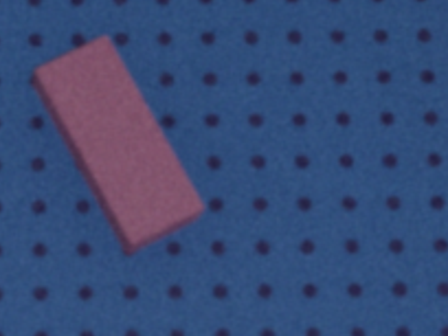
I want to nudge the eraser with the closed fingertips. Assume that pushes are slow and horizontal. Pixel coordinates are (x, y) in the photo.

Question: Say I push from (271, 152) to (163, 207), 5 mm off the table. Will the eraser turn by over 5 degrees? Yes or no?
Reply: Yes
